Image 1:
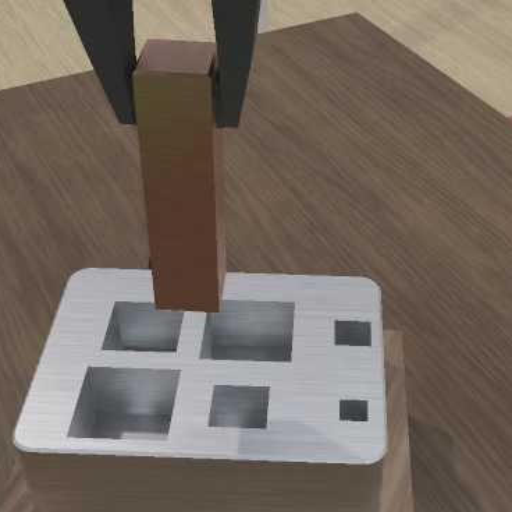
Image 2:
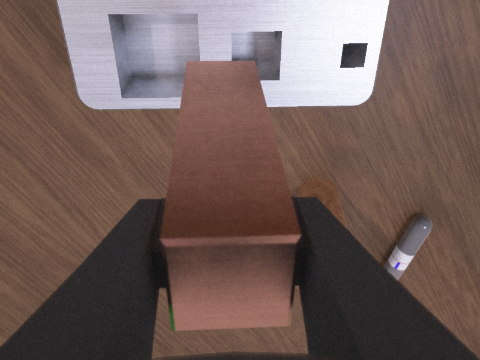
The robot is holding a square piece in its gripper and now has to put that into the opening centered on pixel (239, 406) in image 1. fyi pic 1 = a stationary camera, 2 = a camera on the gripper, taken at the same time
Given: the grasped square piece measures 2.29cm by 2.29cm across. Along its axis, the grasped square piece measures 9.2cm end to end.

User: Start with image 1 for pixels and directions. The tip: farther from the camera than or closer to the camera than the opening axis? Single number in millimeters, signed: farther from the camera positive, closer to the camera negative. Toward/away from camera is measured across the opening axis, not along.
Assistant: 7
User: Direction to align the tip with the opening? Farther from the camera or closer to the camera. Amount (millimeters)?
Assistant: 7 mm closer
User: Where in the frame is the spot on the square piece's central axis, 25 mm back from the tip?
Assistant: (188, 237)
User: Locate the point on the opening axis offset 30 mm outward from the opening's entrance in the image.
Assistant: (236, 352)
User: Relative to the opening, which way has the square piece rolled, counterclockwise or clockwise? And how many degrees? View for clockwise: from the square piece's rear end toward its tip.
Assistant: 1° clockwise
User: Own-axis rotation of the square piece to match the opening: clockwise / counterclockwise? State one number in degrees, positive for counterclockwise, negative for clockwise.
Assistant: 1
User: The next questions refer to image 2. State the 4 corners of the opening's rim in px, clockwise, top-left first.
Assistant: (231, 31), (282, 31), (279, 80), (231, 80)
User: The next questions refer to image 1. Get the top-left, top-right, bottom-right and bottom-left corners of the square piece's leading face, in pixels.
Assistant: (167, 272), (223, 275), (217, 312), (158, 309)
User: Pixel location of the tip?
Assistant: (191, 292)
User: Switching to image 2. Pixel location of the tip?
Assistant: (221, 92)
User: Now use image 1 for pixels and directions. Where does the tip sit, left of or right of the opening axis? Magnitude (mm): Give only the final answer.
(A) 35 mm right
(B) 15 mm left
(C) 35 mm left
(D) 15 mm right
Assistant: B
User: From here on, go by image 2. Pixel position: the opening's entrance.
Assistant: (256, 56)
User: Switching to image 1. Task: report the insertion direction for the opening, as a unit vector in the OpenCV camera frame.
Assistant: [-0.01, 0.74, 0.67]
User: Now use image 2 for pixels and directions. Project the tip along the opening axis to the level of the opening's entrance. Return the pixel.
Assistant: (221, 46)
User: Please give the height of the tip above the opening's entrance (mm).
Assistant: 55
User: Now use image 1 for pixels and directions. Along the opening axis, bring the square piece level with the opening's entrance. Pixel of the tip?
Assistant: (201, 396)
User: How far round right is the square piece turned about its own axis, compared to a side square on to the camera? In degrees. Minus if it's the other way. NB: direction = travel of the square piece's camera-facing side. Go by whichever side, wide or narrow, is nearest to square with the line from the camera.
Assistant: -10
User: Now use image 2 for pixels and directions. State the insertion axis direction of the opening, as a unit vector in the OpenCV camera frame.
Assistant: [-0.03, -0.56, 0.83]
